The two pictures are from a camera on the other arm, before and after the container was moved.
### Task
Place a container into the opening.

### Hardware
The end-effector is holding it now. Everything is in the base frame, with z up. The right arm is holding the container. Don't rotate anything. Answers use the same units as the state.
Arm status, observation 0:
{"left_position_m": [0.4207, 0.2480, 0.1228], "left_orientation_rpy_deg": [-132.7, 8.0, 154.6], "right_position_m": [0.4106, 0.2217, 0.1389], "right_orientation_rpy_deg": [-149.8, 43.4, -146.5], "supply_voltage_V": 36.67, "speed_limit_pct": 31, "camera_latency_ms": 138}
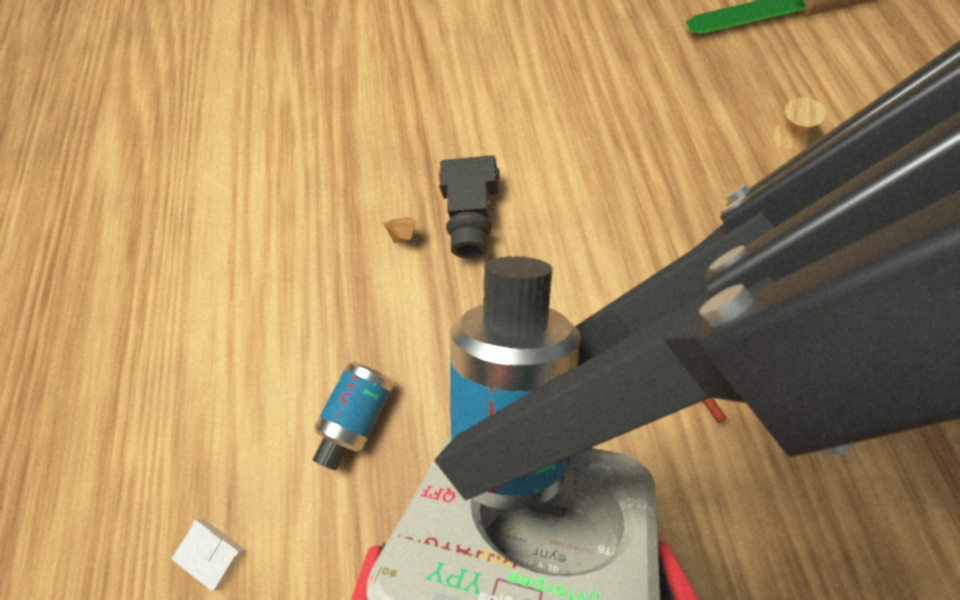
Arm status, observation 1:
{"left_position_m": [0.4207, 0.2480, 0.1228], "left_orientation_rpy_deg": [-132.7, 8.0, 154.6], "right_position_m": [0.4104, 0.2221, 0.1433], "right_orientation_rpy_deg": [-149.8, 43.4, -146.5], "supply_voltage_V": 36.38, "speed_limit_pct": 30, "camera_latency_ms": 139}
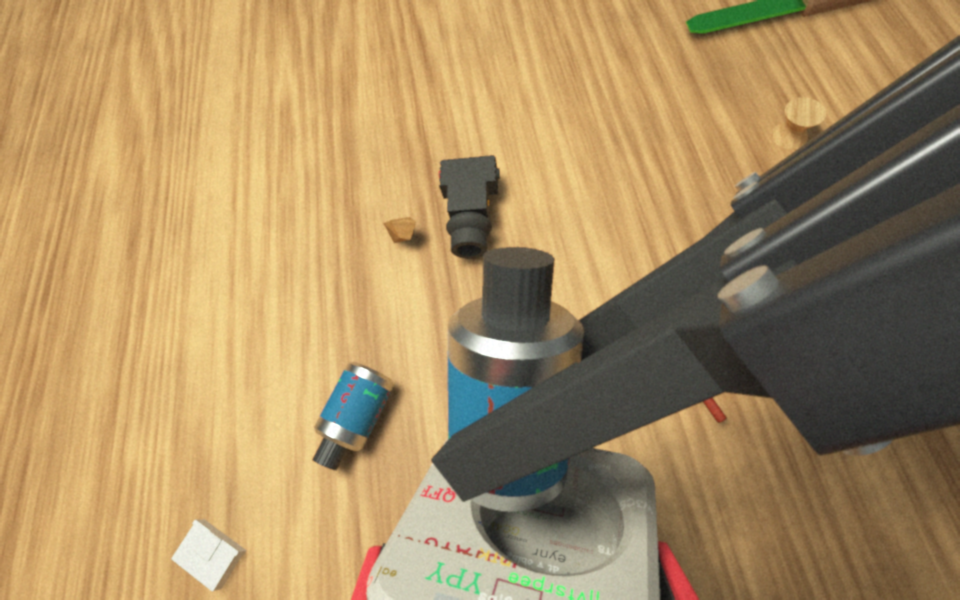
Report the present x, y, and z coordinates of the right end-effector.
[0.4104, 0.2221, 0.1433]
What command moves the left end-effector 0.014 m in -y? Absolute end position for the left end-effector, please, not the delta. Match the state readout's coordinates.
[0.4207, 0.2340, 0.1228]
